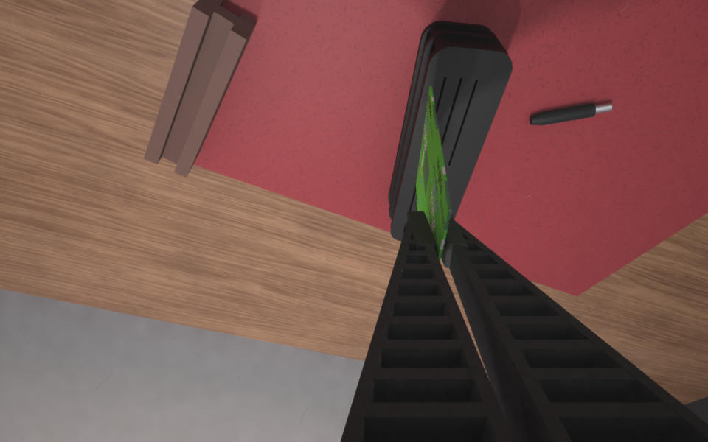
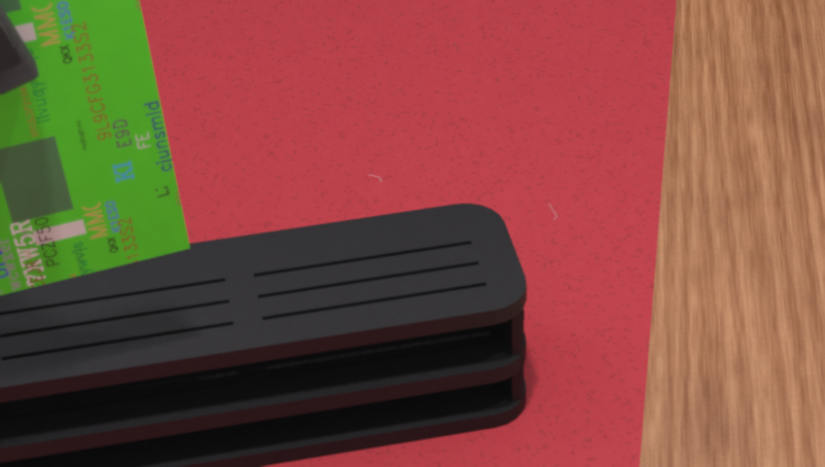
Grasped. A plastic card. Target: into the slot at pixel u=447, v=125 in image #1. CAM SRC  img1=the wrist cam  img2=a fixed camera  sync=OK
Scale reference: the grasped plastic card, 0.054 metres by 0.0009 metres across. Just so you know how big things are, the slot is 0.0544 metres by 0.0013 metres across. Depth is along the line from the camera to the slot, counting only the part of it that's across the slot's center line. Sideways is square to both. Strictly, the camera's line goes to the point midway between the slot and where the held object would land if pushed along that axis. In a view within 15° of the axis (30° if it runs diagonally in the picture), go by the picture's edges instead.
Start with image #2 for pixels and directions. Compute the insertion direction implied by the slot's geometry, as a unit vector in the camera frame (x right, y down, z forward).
[0.04, 0.78, 0.62]
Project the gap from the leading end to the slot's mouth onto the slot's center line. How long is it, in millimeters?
30 mm
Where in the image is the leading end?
(70, 277)
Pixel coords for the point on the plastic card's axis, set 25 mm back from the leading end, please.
(47, 193)
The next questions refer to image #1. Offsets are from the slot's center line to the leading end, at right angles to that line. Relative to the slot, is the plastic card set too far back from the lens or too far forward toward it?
Too far forward toward the lens, 15 mm.
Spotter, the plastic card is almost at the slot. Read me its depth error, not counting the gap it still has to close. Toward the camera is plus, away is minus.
+15 mm
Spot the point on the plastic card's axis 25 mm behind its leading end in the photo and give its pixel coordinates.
(425, 168)
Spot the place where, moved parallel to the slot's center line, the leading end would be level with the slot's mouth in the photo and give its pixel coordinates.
(416, 110)
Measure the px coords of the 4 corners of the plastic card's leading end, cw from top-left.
(429, 88), (431, 88), (417, 182), (416, 182)
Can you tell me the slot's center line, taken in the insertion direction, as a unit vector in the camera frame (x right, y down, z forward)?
[0.02, -0.70, 0.71]
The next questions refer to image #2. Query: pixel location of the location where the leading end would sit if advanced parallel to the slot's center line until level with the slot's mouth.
(89, 376)
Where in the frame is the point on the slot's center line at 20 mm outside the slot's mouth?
(104, 253)
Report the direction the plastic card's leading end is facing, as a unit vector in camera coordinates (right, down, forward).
[0.07, 0.72, 0.69]
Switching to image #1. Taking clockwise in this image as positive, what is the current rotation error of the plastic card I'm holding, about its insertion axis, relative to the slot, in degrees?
-5.2°
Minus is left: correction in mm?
14 mm
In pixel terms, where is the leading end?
(423, 140)
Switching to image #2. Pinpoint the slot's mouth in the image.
(115, 318)
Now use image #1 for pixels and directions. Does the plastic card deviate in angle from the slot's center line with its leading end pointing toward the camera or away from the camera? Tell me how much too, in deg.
4.2° away
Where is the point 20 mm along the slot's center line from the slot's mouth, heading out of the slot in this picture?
(453, 145)
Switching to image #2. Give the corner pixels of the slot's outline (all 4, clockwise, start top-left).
(4, 333), (224, 299), (225, 303), (5, 337)
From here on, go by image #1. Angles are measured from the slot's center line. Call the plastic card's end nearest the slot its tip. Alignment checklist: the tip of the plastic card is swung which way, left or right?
right
